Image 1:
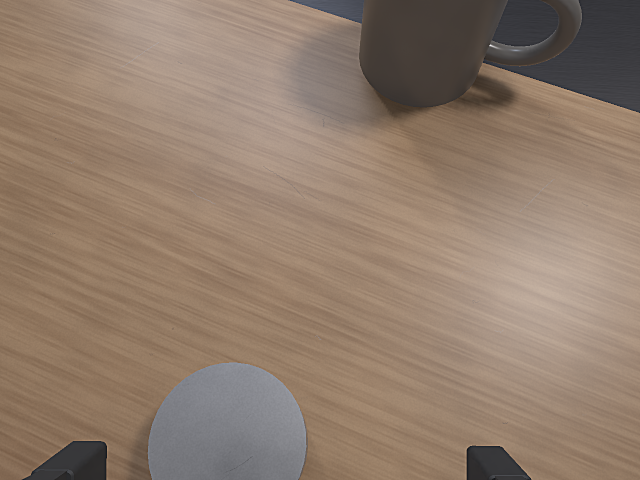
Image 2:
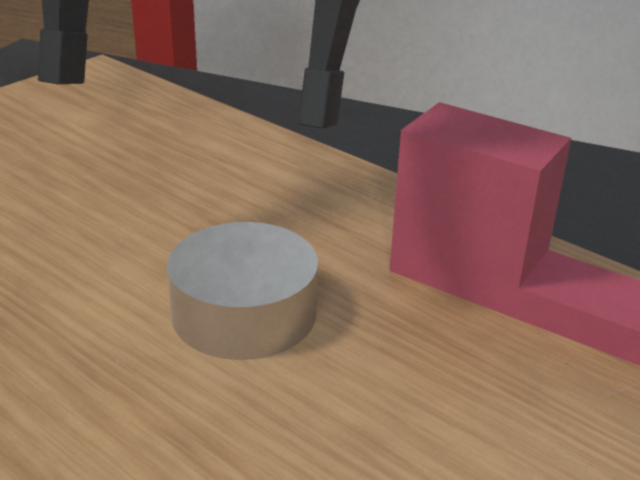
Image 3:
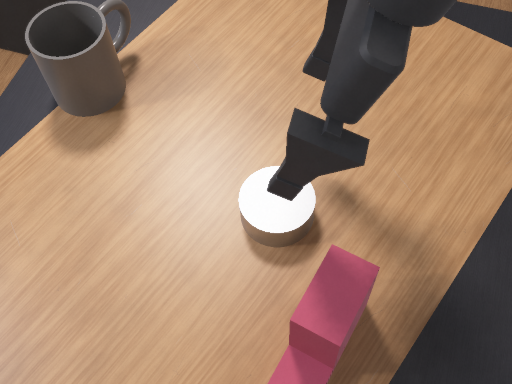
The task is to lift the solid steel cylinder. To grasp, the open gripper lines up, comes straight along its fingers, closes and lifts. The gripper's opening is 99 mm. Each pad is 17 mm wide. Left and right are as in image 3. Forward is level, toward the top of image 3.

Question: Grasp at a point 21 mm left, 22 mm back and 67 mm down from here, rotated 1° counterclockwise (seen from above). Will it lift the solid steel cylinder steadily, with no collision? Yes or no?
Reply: Yes
